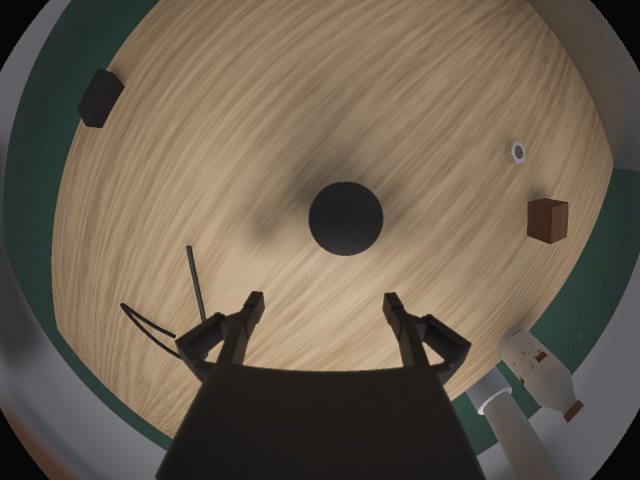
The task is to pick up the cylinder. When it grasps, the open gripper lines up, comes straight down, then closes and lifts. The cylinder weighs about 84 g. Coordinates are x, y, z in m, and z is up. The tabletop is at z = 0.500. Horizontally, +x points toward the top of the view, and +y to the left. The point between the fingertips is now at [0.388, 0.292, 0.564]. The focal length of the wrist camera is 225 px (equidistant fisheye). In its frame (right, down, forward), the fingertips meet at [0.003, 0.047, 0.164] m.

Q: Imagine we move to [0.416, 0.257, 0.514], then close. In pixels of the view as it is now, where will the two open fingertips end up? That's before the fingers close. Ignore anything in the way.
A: [312, 248] and [408, 248]

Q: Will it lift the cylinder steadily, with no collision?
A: No.

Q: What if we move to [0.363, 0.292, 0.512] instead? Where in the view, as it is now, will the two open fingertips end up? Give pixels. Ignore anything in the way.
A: [279, 297] and [368, 298]

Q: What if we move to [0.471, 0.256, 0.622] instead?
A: [299, 191] and [490, 201]

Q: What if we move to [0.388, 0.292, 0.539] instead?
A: [271, 286] and [376, 287]

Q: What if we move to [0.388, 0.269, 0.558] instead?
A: [294, 297] and [407, 296]

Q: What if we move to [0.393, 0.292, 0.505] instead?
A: [278, 267] and [369, 268]

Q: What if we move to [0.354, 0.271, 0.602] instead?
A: [287, 369] and [415, 364]

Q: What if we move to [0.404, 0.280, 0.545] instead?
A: [282, 273] and [393, 273]

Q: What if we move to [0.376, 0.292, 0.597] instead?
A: [255, 339] and [391, 341]
